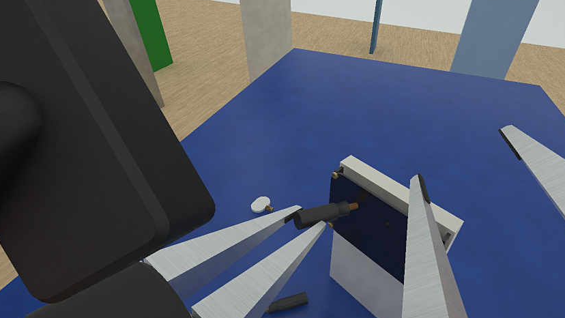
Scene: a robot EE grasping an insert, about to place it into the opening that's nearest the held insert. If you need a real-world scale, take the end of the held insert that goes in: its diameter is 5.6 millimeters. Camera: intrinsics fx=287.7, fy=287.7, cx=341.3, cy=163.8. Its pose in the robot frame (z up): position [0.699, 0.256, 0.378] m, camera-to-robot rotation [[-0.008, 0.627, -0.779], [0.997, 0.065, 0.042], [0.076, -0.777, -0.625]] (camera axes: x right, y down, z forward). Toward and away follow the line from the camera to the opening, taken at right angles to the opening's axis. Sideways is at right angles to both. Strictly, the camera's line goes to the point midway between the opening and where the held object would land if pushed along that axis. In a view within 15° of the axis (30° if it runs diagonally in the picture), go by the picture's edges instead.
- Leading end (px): (356, 205)
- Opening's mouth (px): (355, 202)
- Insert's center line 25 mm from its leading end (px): (334, 211)
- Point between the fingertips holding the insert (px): (311, 215)
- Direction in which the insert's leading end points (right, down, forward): [0.81, -0.12, 0.57]
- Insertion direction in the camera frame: [0.66, -0.43, 0.61]
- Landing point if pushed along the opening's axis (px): (358, 203)
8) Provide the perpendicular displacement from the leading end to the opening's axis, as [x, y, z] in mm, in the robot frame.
[-1.9, -2.1, -0.8]
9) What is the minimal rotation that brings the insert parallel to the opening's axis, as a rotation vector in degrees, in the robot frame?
[8, 9, 16]
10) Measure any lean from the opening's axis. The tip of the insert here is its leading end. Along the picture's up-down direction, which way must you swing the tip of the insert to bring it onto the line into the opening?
Upward
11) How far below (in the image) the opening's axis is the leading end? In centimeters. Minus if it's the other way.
0.22
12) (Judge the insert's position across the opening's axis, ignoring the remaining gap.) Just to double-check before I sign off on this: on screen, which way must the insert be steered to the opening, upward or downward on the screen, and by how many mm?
Upward, 2.2 mm
